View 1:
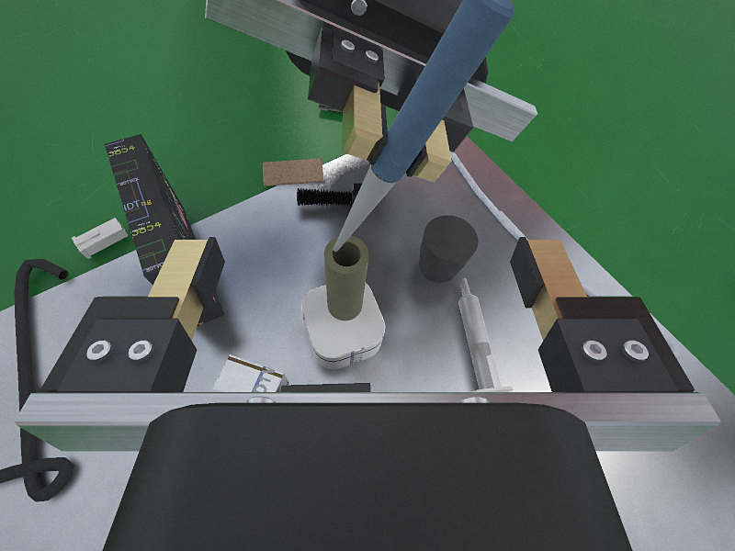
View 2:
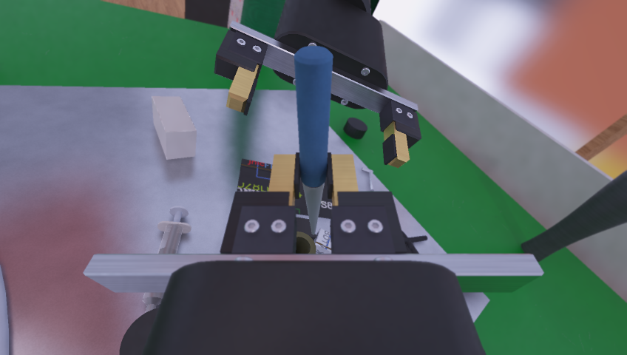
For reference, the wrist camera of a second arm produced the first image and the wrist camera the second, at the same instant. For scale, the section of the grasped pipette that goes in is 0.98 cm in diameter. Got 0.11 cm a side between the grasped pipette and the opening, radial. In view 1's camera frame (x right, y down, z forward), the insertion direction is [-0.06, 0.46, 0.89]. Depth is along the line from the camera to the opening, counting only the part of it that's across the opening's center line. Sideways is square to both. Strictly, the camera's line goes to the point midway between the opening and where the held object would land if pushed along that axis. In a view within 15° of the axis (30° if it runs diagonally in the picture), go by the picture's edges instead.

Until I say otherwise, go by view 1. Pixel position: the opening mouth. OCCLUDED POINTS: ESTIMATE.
(346, 254)
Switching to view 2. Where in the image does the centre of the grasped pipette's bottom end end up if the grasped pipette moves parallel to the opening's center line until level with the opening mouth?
(307, 241)
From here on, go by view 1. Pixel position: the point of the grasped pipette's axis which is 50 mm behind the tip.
(392, 159)
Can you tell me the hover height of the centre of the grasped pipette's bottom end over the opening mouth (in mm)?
9.3 mm
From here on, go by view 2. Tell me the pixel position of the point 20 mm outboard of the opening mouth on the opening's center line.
(312, 226)
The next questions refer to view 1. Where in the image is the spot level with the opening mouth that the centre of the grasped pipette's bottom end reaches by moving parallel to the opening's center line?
(335, 261)
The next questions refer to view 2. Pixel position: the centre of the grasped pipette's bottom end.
(313, 233)
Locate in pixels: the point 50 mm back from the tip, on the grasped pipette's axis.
(313, 171)
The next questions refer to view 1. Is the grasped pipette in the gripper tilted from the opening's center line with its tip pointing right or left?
left
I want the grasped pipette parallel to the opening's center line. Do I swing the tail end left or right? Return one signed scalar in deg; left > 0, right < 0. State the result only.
20
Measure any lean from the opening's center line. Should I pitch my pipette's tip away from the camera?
Yes.
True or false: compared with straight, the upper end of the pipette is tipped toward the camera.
False
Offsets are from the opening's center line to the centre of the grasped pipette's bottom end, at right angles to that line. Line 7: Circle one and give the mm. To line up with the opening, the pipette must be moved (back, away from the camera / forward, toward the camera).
Back, away from the camera, 3.6 mm
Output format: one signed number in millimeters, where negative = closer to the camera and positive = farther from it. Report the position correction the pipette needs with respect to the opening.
3.6
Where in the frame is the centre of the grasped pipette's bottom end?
(335, 249)
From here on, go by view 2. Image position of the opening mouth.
(300, 246)
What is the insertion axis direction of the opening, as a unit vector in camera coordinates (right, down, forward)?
[-0.34, 0.68, 0.65]
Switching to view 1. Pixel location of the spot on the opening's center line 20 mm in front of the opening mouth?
(347, 227)
